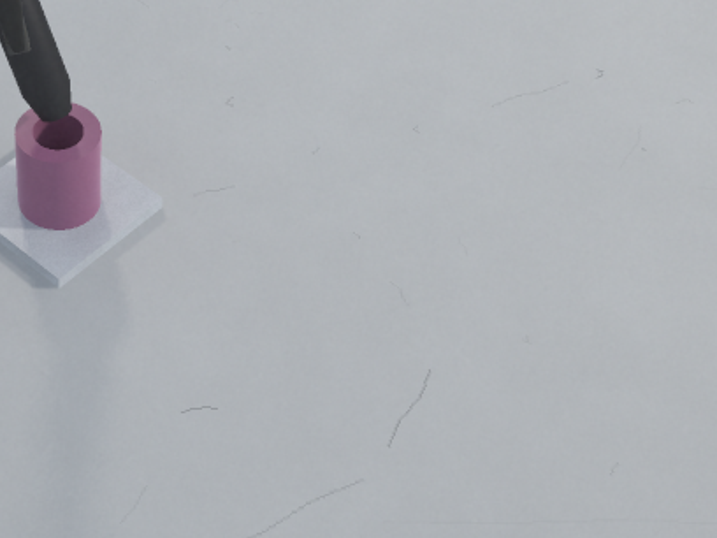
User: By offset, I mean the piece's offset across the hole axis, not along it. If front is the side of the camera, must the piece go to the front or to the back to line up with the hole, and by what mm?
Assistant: To the front, 1.3 mm.
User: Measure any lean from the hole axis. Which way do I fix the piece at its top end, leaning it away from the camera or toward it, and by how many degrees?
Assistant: Toward the camera, 22°
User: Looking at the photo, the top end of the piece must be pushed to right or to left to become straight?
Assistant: right
